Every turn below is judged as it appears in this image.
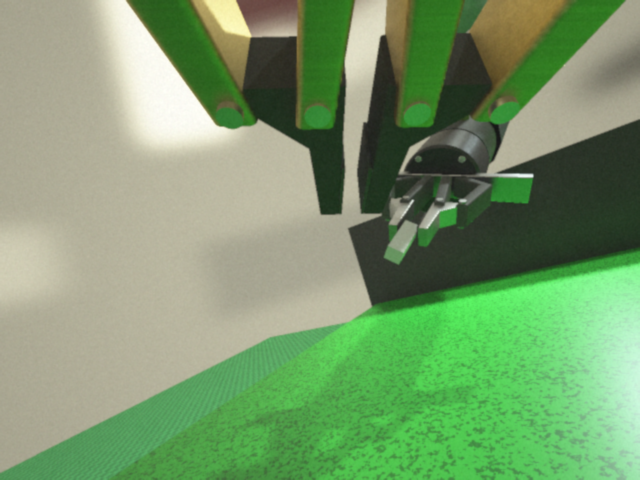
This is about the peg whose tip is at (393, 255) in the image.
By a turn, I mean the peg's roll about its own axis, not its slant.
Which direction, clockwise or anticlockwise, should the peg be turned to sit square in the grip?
anticlockwise
